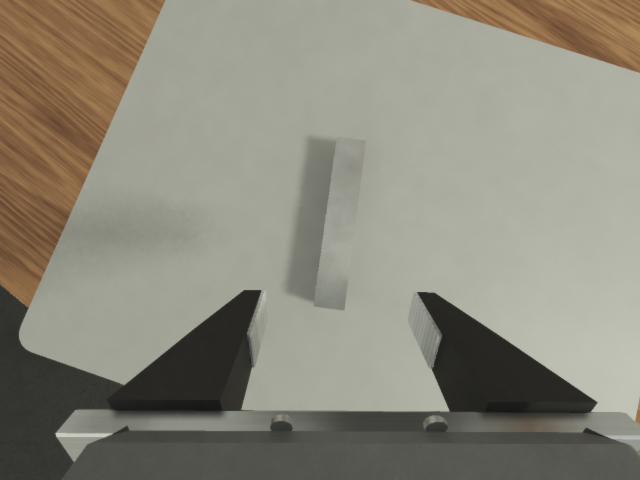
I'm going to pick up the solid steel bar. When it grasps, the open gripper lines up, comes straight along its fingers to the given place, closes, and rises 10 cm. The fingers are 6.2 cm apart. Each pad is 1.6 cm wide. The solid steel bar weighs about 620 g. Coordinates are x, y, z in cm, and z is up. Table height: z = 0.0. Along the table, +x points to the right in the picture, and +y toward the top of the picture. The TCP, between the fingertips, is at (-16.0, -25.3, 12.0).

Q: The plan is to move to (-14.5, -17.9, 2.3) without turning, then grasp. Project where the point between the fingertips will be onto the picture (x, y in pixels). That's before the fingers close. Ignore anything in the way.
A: (345, 198)

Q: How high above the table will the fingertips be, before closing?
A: 2.3 cm

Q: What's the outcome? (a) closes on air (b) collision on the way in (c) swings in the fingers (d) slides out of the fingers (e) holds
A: e

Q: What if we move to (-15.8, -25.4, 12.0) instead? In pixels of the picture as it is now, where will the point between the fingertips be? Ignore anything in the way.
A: (342, 307)

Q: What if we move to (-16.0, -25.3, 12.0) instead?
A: (338, 306)

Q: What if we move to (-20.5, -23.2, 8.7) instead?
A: (254, 258)

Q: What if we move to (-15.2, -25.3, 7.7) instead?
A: (345, 294)
